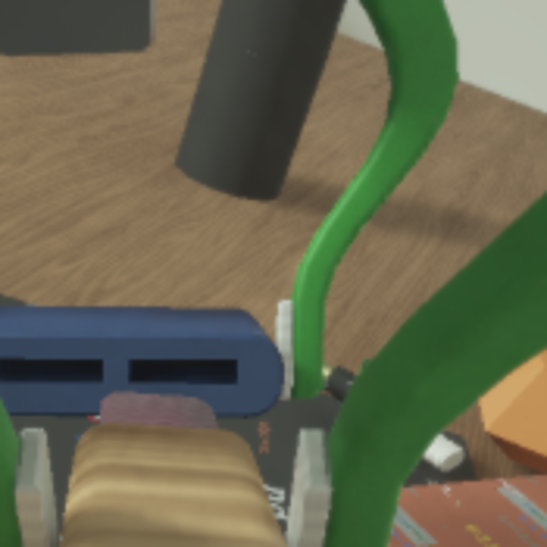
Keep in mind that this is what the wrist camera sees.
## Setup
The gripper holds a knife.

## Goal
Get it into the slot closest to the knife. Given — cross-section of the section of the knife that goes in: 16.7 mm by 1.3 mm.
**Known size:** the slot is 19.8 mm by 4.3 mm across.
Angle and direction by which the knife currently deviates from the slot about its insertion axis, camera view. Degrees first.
4° clockwise
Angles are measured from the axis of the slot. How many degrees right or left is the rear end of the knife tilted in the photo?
2° right.
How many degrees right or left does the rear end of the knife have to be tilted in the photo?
2° left.
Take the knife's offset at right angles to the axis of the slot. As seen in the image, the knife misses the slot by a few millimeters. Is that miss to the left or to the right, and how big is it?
To the left, 5 mm
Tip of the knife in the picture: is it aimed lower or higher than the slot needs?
higher
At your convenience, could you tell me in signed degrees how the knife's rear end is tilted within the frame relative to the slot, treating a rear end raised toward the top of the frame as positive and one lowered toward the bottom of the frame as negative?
-4°
